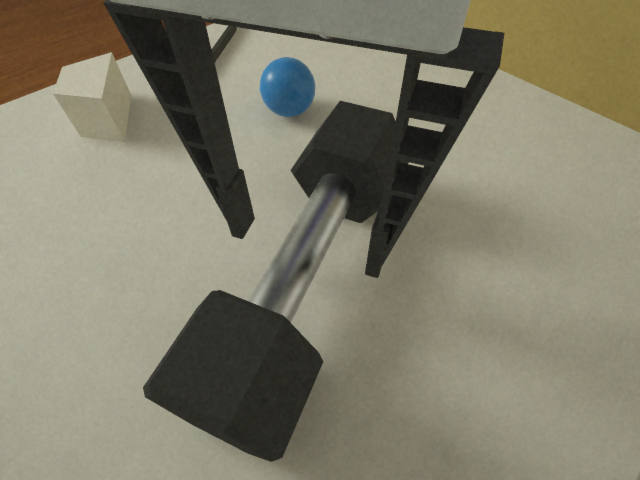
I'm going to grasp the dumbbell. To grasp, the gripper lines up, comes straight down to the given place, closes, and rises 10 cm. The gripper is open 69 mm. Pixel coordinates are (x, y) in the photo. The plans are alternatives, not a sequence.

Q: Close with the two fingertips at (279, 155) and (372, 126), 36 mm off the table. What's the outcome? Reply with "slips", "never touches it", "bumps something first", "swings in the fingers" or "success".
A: slips

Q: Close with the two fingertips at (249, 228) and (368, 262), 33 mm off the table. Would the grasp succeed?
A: No.
